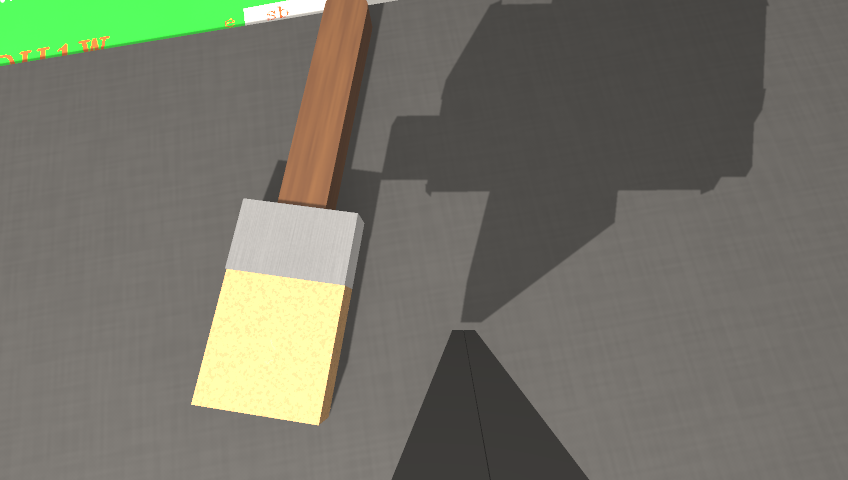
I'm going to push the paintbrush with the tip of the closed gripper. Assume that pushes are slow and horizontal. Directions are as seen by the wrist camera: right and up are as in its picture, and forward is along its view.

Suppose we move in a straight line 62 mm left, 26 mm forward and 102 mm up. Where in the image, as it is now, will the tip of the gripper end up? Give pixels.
(304, 73)

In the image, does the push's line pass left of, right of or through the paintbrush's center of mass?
Right of it

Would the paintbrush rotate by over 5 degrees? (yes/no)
yes

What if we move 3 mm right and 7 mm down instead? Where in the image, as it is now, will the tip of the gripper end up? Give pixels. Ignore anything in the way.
(471, 359)

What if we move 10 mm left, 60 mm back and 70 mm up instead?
(440, 44)
